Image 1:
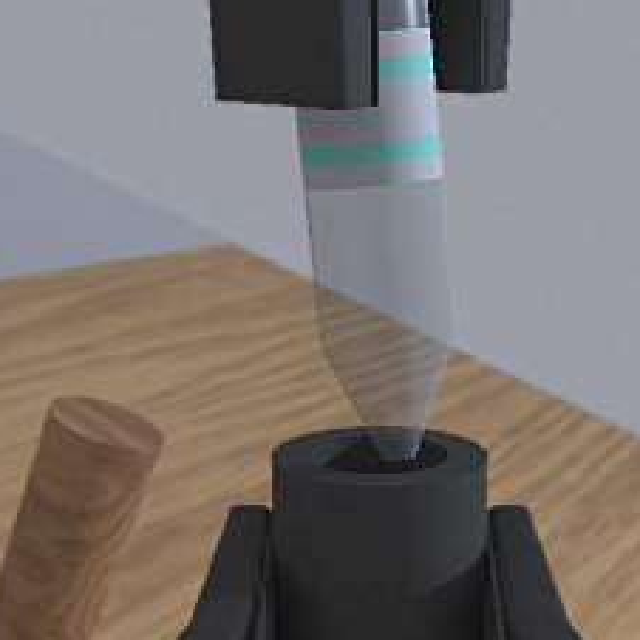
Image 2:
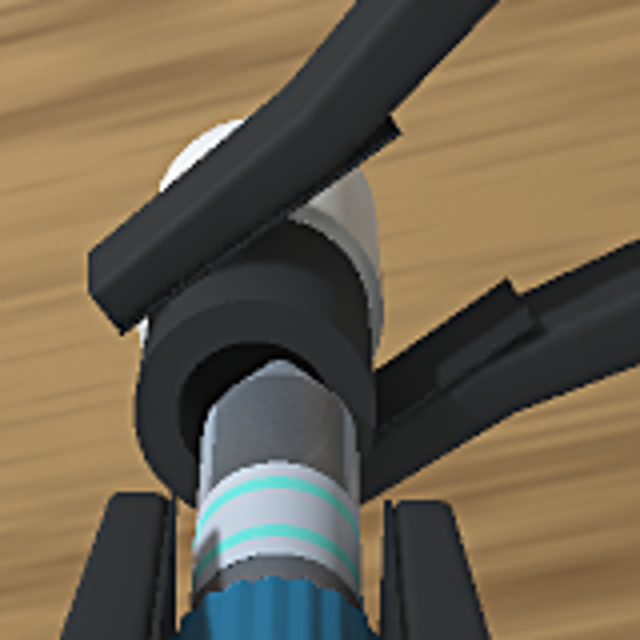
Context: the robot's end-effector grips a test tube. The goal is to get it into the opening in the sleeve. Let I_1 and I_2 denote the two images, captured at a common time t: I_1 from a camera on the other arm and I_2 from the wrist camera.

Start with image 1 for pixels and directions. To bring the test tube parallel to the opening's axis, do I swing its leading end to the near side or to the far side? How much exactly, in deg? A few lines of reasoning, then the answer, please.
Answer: If it were straight, the test tube would be seen about 74° from end-on
It's seen about 77° from end-on
Its back end leans 77 - 74 = 3° to the far side, so its leading end points to the near side
So: Far side, 3 degrees
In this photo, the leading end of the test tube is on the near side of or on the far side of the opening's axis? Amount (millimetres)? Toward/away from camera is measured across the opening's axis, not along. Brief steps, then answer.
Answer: Image 1: leading end at [398, 456], opening at [379, 454]
Image 2: leading end at [280, 376], opening at [254, 414]
Let g be the gap along the axis, d the offset away from image 1's camera, and s the offset to the right in image 1
s ≈ 2.1 mm
In image 1 it looks -0.3 mm out along the axis: 0.96 g + 0.28 d = -0.3
In image 2 it looks 2.3 mm across the axis (right is positive): -0.78 d - 0.62 s = 2.3
Solving: g = 1.0 mm, d = -4.6 mm
So: Near side, 4.6 mm
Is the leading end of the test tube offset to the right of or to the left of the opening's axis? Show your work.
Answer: Leading end at [398, 456], opening at [379, 454]
Gap along the axis ≈ 1.1 mm
Pushed straight in, it lands at [398, 466]
Its miss has a component of 19.5 px right
Scale that way ≈ 9.4 px/mm
Offset = 19.5 / 9.4 = 2.1 mm
So: Right
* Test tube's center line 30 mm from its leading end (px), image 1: [371, 166]
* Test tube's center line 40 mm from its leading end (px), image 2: [276, 608]
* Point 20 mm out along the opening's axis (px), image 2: [249, 499]
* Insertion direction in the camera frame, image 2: [0.02, -0.42, 0.91]
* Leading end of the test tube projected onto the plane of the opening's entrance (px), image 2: [280, 372]
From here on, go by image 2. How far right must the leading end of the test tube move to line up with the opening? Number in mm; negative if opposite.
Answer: -2.3
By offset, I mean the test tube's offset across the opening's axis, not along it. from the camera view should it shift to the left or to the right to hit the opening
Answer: to the left
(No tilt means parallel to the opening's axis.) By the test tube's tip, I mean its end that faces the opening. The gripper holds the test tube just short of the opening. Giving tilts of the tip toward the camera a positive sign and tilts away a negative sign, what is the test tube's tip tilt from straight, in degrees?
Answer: +7°
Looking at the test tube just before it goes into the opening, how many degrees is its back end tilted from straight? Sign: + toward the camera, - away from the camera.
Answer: -7°
